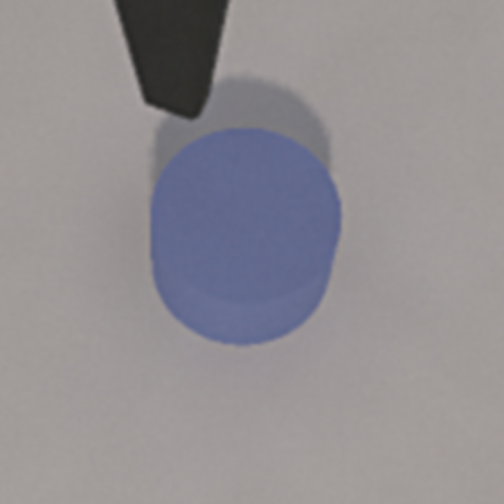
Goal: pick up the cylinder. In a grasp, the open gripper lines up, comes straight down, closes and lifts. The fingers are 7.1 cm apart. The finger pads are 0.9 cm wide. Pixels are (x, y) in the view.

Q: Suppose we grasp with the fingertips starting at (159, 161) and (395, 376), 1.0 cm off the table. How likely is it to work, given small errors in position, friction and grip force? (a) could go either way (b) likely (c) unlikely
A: b
